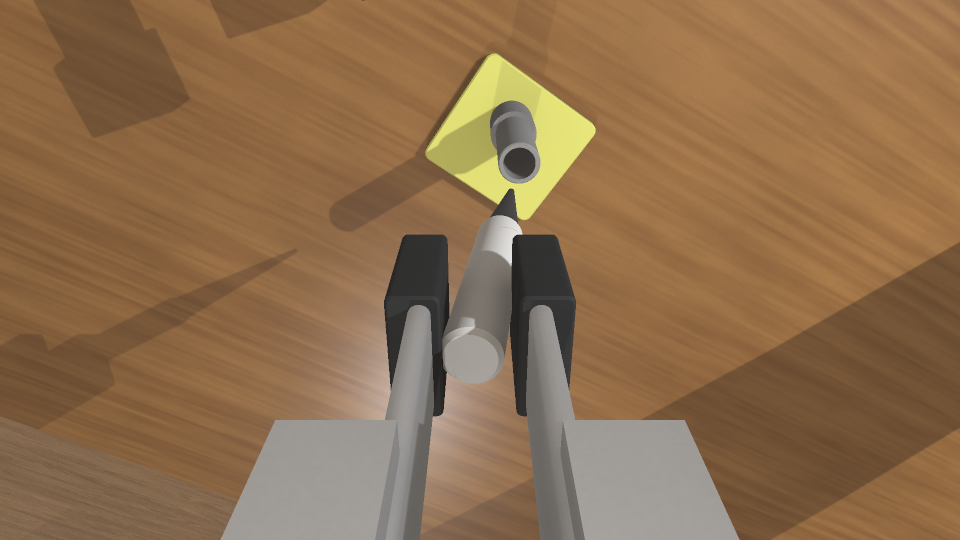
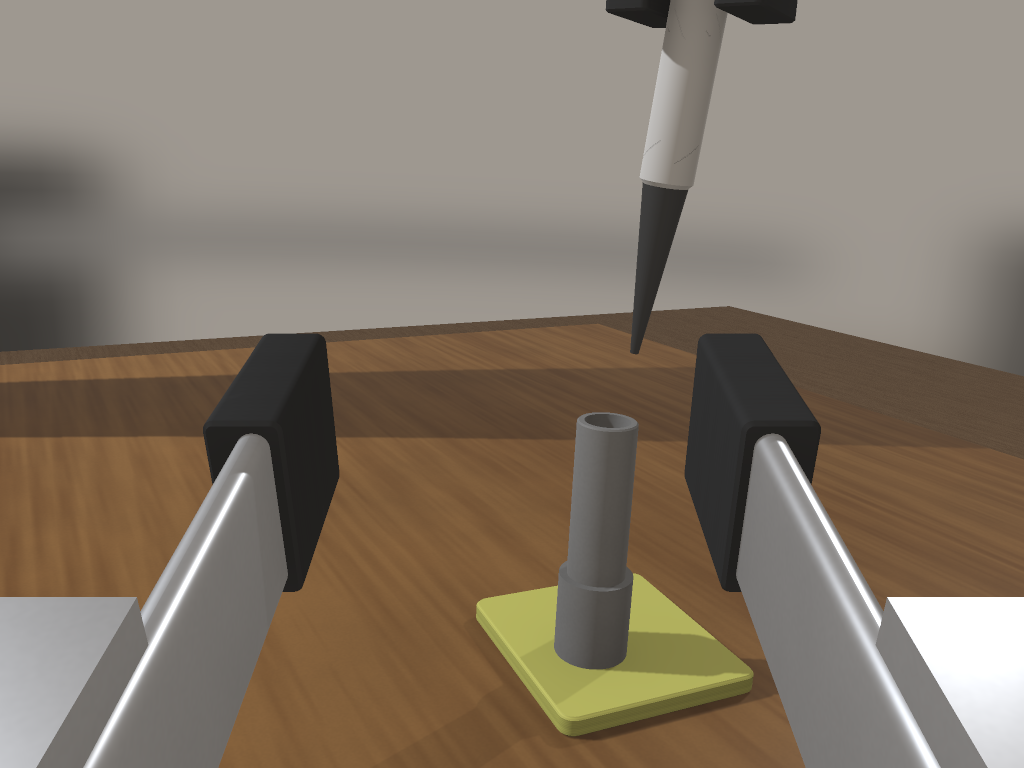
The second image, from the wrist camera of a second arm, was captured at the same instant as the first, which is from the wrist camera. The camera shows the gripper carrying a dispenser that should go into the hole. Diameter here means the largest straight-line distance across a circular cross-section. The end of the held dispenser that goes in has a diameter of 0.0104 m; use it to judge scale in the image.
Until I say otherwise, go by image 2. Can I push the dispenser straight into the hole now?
Not yet. Tilt the dispenser's back end 5 deg left and 4 deg farther from the camera, pivoting on its tip. Shift the dispenser 5.0 mm left and 2.5 mm closer to the camera. Then slide it straight in.

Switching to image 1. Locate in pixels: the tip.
[511, 191]

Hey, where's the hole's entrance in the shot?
[519, 163]

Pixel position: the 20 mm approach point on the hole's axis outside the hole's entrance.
[522, 181]

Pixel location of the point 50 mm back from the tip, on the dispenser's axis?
[497, 249]

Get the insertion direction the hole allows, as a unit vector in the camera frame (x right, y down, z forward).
[0.00, -0.45, 0.89]

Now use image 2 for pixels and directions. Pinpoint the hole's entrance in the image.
[607, 420]

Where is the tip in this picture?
[634, 352]

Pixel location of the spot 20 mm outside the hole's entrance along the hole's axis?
[614, 340]

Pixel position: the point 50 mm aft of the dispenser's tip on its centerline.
[674, 139]

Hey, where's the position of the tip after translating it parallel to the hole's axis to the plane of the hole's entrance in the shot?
[628, 419]

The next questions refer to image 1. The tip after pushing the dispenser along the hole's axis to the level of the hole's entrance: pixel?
[509, 175]

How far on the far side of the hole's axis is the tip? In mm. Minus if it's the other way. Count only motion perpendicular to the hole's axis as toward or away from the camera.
+3.6
